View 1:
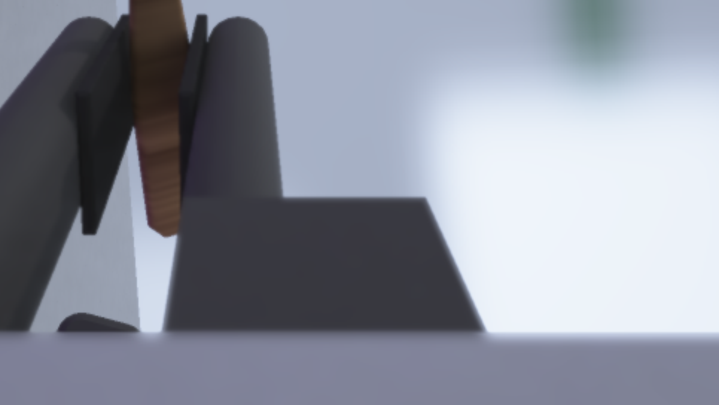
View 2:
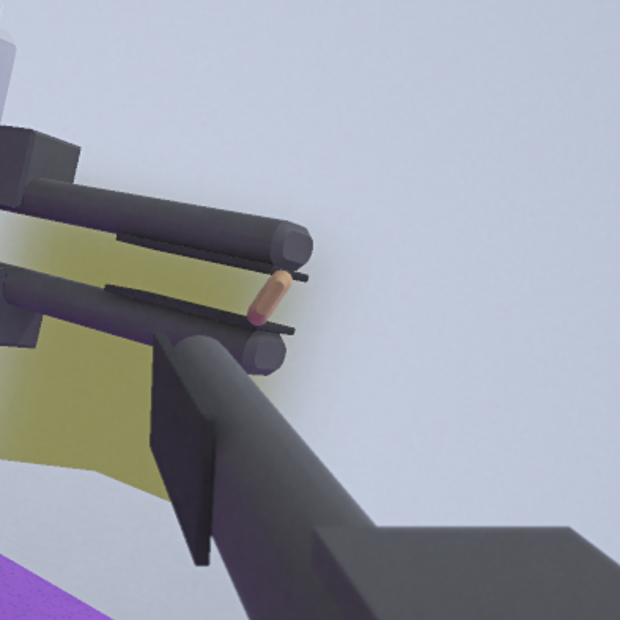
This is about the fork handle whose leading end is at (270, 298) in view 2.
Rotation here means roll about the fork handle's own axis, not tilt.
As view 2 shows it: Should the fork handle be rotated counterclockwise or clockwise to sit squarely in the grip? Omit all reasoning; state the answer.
Counterclockwise
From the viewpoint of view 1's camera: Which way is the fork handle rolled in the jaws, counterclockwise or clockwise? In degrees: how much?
20° counterclockwise
